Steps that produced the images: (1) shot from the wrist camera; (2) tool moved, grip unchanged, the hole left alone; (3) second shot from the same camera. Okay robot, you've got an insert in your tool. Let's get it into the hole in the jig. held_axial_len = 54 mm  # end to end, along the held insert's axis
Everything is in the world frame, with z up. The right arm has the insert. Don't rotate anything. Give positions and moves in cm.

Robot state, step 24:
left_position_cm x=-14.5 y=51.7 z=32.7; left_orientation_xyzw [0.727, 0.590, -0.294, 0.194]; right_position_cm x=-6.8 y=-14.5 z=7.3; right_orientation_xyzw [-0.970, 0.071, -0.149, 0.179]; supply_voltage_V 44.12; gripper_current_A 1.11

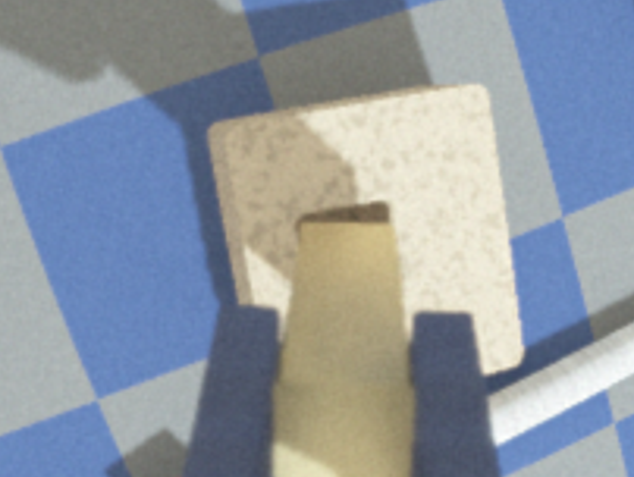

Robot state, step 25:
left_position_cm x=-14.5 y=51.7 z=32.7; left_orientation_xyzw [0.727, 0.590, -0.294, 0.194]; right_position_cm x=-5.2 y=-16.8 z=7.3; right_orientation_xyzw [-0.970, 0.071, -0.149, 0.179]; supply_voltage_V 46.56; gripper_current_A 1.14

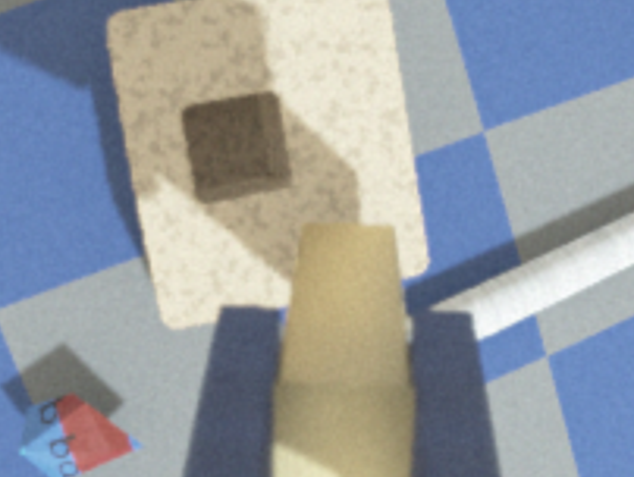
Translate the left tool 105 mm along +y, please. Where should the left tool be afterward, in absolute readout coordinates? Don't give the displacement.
x=-14.5 y=62.2 z=32.7
